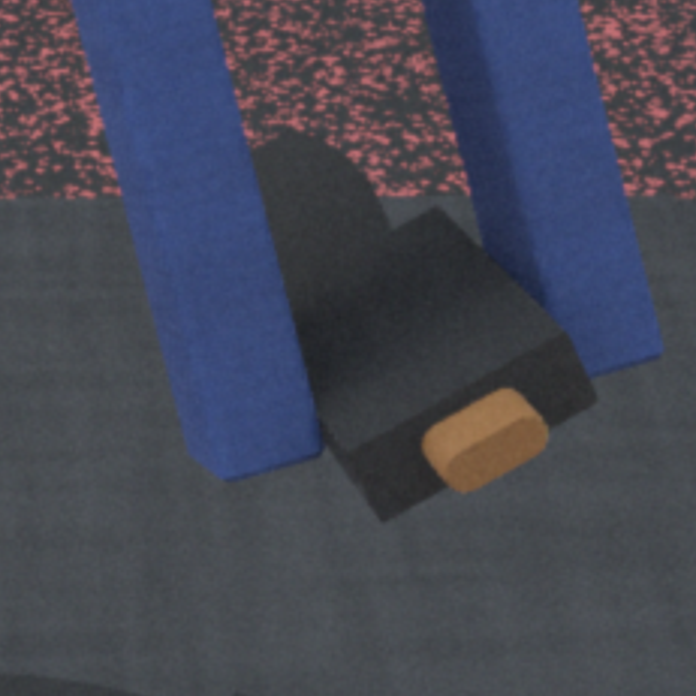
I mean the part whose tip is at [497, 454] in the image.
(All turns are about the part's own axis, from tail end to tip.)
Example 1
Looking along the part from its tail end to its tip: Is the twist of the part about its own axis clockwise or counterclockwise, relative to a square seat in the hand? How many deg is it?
Clockwise, 14°
